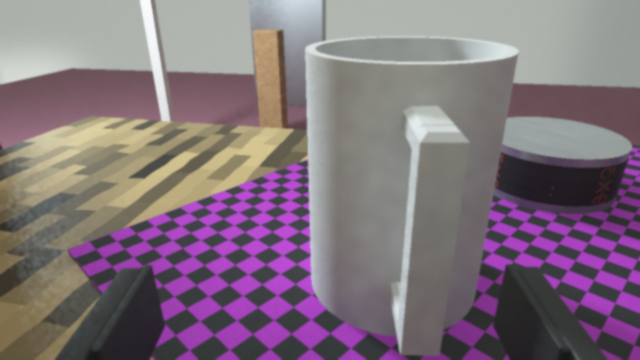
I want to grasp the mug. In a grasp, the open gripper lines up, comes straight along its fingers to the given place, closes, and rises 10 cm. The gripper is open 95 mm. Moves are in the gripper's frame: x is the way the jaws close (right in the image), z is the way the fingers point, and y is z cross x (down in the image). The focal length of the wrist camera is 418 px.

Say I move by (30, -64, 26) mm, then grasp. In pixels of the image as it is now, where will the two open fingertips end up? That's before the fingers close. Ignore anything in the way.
(261, 48) and (613, 43)

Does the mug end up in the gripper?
No.

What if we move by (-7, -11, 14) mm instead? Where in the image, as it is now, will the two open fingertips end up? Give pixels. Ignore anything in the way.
(148, 235) and (464, 234)

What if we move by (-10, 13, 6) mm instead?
(141, 314) and (449, 314)

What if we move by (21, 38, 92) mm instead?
(276, 235) and (460, 235)

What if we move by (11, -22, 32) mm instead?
(215, 179) and (506, 177)

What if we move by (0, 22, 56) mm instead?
(216, 250) and (440, 249)

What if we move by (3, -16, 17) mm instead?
(180, 217) and (494, 215)
